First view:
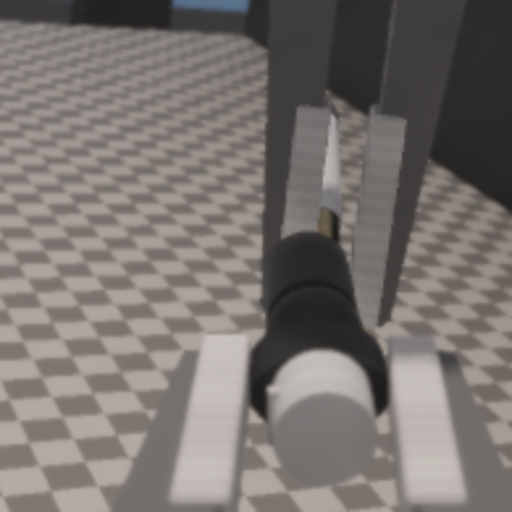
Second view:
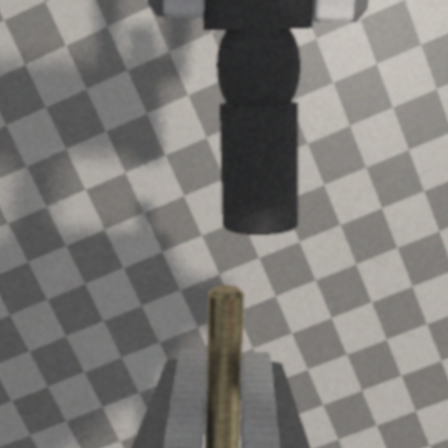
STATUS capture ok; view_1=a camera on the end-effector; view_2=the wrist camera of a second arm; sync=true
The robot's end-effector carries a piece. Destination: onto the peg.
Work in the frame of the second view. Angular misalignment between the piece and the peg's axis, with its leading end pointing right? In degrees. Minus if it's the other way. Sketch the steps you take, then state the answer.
Leading end at (260, 226)
30 mm back along its center line: (257, 15)
If it were straight, that would be at (268, 15)
The difference has a component of 10.4 px left
At about 7.23 px/mm, that's 10.4 / 7.23 = 1.4 mm
Its tail end leans asin(1.4 / 30) = 3° that way, so its leading end points right
So: 3
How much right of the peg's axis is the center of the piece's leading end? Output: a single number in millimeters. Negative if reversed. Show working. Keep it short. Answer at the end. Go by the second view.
Leading end at (260, 226), peg at (226, 289)
Gap along the axis ≈ 17.1 mm
Pushed straight on, it lands at (256, 332)
Its miss has a component of 31.2 px right
Scale that way ≈ 5.95 px/mm
Offset = 31.2 / 5.95 = 5.2 mm
So: 5.2
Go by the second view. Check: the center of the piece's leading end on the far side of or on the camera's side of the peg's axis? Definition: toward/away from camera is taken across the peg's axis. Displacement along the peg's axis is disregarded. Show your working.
The second view: leading end at (260, 226), peg at (226, 289)
The first view: leading end at (307, 270), peg at (323, 363)
Let g be the gap along the axis, d the offset away from the second view's camera, and s the offset to the right in the second view
s ≈ 5.2 mm
In the second view it looks 9.5 mm out along the axis: 0.95 g + 0.31 d - 0.01 s = 9.5
In the first view it looks -12.5 mm out along the axis: 0.42 g + 0.9 d - 0.13 s = -12.5
Solving: g = 16.9 mm, d = -21.0 mm
So: Camera's side
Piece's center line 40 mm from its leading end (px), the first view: (321, 405)
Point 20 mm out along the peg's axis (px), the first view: (323, 425)
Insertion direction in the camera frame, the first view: [-0.02, -0.31, 0.95]
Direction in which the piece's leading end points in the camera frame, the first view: [-0.07, -0.31, 0.95]
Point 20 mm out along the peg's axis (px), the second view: (229, 179)
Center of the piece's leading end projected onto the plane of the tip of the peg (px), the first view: (308, 228)
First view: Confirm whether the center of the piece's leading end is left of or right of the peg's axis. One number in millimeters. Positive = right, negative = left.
-2.5
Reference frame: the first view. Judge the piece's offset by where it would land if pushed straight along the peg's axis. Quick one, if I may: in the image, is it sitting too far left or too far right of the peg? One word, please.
left
